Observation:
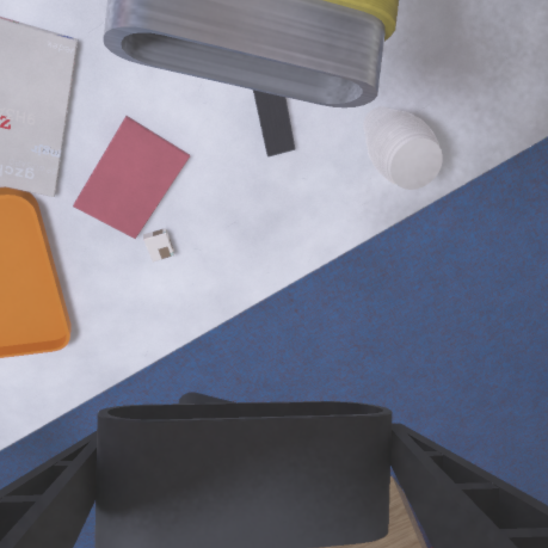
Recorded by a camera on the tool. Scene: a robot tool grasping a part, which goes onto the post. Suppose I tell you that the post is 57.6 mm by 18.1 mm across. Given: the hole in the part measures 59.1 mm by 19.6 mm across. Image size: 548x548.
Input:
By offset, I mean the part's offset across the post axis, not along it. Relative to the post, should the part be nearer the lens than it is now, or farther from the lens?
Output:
Nearer
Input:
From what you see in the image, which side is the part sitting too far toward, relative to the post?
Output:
The right
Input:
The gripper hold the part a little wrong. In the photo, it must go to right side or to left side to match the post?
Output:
Left side
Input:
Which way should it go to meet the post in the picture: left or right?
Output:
Left
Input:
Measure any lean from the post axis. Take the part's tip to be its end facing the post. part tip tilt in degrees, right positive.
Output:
-5
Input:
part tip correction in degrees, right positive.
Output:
5
